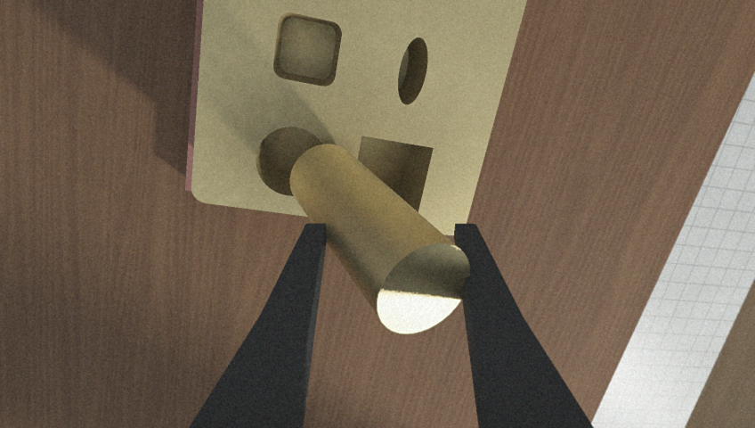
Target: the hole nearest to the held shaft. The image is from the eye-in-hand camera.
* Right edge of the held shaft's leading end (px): (357, 172)
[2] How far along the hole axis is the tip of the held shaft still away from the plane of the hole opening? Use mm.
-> Hard to tell from nearly end-on: roughly 0 to 14 mm. A side view would help.
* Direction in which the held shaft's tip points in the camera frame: [-0.43, -0.44, 0.79]
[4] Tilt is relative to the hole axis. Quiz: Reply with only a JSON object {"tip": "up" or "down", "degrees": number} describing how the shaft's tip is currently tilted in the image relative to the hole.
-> {"tip": "up", "degrees": 8}
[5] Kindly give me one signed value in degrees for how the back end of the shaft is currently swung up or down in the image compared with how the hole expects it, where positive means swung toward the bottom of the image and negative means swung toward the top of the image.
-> +8°
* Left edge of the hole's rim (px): (256, 163)
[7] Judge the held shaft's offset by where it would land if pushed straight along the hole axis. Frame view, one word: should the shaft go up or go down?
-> up
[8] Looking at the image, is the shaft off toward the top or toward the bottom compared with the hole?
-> It's off toward the bottom of the image.
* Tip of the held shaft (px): (324, 178)
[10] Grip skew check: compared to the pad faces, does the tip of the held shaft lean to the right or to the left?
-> Left
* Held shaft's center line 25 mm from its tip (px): (353, 210)
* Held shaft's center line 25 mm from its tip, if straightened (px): (327, 201)
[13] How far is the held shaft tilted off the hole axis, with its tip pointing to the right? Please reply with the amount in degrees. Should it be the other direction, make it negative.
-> -18
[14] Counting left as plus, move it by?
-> 10.8 mm
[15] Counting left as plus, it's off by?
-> -10.8 mm
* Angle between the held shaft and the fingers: 30 deg
